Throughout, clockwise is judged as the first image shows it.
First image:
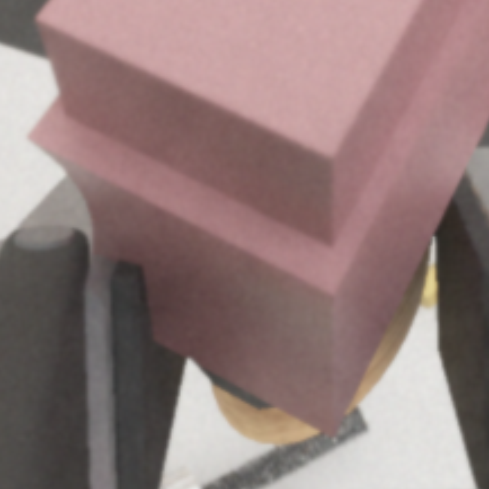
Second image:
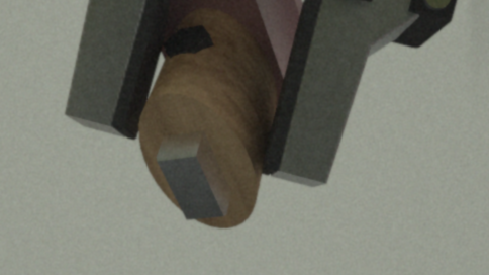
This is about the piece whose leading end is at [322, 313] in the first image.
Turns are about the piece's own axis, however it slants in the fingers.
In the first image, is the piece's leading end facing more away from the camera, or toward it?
Away

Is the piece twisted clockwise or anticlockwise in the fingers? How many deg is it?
Clockwise, 29 degrees

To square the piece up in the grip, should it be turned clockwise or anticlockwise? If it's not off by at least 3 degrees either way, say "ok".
Anticlockwise
